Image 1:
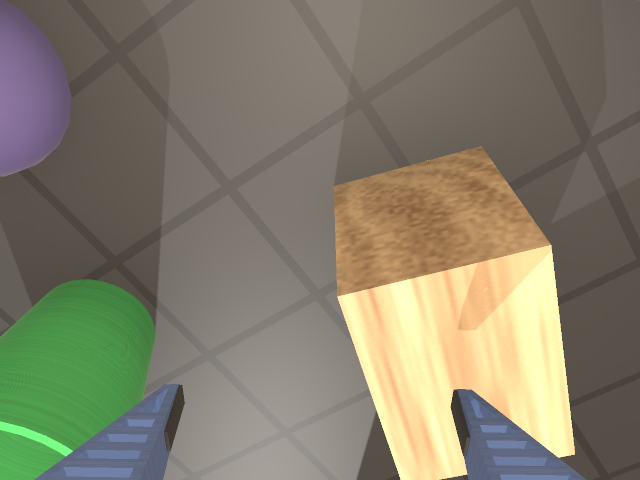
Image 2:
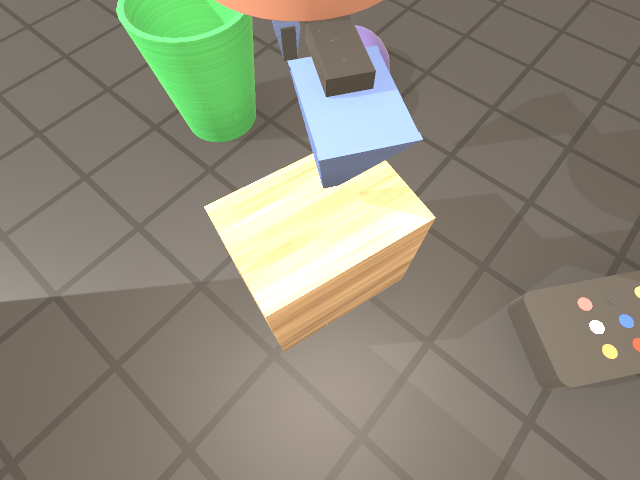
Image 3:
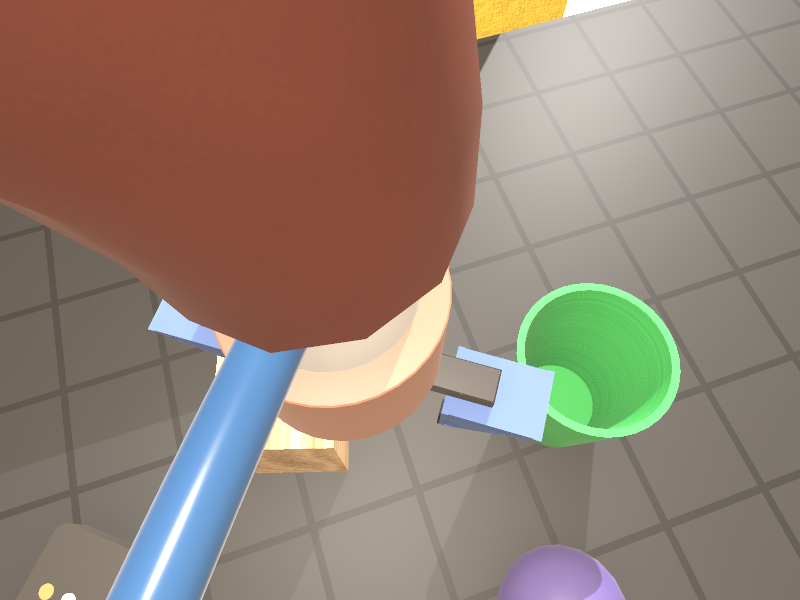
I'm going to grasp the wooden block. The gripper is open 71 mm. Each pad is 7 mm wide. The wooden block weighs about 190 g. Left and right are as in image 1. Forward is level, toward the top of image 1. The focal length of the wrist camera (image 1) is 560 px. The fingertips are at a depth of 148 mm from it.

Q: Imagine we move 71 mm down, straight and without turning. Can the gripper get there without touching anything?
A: No

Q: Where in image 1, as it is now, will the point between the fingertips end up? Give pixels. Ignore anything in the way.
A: (320, 257)

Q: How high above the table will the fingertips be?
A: 12 mm

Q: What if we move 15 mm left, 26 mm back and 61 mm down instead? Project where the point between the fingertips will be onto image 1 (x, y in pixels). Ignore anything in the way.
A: (280, 328)

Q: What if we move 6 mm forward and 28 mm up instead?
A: (316, 473)

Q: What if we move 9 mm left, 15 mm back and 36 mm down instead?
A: (292, 349)

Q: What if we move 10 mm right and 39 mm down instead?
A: (351, 308)

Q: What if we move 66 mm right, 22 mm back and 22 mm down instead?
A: (526, 397)
